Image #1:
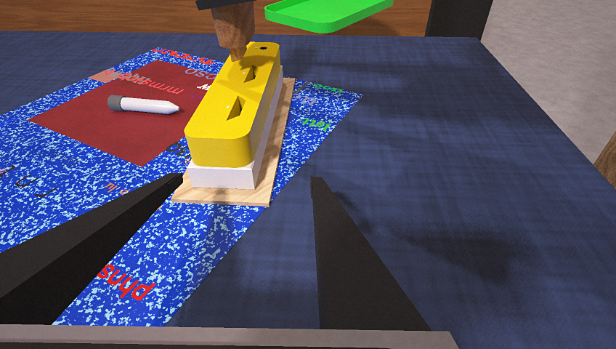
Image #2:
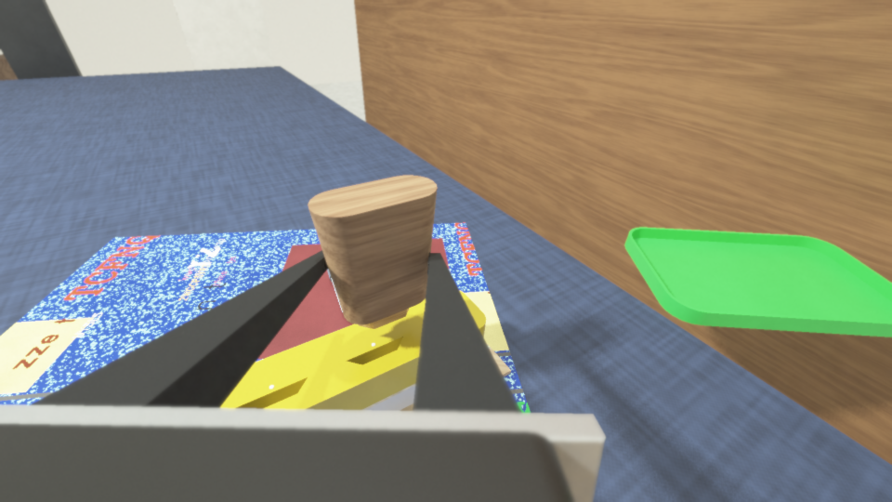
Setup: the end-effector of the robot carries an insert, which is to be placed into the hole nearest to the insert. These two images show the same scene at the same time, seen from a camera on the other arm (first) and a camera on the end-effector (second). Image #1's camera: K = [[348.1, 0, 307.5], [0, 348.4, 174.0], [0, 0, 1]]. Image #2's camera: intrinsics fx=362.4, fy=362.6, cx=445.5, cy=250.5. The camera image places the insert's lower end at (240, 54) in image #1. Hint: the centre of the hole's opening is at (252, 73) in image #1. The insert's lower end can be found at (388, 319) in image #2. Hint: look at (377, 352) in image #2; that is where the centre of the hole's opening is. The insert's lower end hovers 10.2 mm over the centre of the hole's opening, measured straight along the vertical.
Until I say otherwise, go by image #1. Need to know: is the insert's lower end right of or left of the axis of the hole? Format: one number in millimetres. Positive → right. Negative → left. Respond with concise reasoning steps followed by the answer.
Tip at (240, 54), hole at (252, 73)
Gap along the axis ≈ 10.2 mm
Pushed straight in, it lands at (242, 67)
Its miss has a component of 9.5 px left
Scale that way ≈ 1.29 px/mm
Offset = 9.5 / 1.29 = 7.4 mm
Final answer: -7.4
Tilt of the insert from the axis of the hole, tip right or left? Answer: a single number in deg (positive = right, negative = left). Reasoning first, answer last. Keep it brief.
Tip at (240, 54)
30 mm back along its center line: (234, 13)
If it were straight, that would be at (235, 13)
The difference has a component of 0.6 px left
At about 1.4 px/mm, that's 0.6 / 1.4 = 0.4 mm
Its upper end leans asin(0.4 / 30) = 1° that way, so its tip points right
Final answer: +1
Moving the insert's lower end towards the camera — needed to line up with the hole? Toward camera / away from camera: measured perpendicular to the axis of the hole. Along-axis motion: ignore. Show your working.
Image #1: tip at (240, 54), hole at (252, 73)
Image #2: tip at (388, 319), hole at (377, 352)
Let g be the gap along the axis, d the offset away from image #1's camera, and s the offset to the right in image #1
s ≈ -7.4 mm
In image #1 it looks 14.8 mm out along the axis: 0.92 g + 0.4 d + 0.01 s = 14.8
In image #2 it looks 7.7 mm across the axis (right is positive): 0.85 d + 0.52 s = 7.7
Solving: g = 10.3 mm, d = 13.6 mm
Final answer: yes
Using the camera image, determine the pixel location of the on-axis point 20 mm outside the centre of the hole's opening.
(249, 47)
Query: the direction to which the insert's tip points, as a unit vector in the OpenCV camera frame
[0.02, 0.76, 0.64]
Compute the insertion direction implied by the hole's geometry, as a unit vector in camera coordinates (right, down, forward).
[0.00, 0.76, 0.65]
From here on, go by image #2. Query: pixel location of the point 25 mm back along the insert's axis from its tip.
(384, 284)
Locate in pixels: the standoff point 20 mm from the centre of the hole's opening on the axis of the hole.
(374, 326)
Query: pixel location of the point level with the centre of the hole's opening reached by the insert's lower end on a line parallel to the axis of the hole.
(389, 332)
